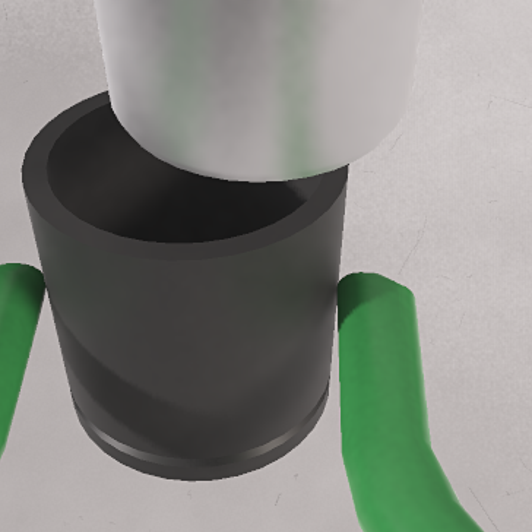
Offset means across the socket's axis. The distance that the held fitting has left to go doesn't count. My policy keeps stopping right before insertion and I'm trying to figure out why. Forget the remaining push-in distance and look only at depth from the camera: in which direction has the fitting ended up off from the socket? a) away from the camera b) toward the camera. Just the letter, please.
b
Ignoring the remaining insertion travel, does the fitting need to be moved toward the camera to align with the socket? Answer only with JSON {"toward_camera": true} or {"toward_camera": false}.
{"toward_camera": false}
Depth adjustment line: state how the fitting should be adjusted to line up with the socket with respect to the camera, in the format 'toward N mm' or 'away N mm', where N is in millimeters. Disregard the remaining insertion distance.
away 3.0 mm
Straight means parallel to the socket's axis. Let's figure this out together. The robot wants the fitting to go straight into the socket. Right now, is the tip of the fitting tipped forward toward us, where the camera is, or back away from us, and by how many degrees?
Back away from us, 3 degrees.
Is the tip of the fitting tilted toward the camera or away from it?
away
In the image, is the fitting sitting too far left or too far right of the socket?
Right
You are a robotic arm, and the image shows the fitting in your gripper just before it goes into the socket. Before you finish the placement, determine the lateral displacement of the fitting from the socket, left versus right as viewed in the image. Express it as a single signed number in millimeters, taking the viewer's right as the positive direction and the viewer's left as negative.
+6.1 mm
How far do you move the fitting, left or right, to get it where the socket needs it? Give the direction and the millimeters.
6.1 mm left
